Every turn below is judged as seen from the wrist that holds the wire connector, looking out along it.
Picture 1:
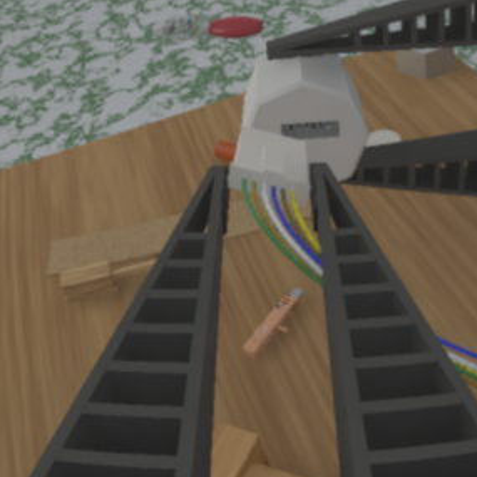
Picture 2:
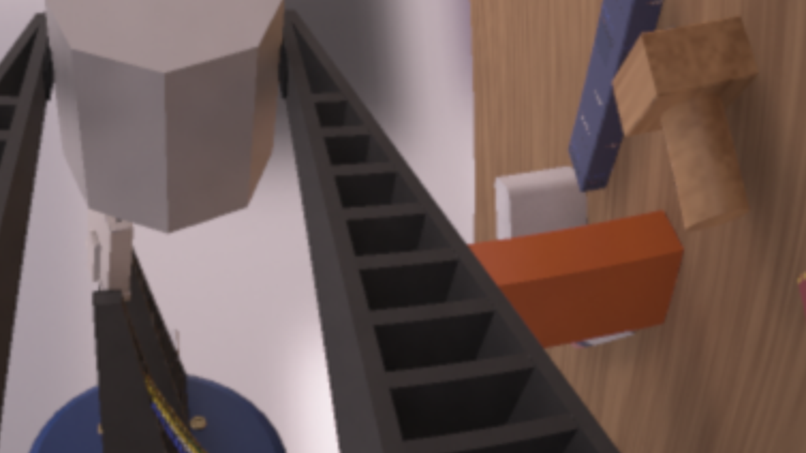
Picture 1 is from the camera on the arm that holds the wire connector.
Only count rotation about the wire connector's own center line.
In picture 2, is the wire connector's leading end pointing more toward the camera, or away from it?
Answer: toward
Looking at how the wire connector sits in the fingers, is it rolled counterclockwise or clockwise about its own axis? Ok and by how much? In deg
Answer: clockwise, 17°
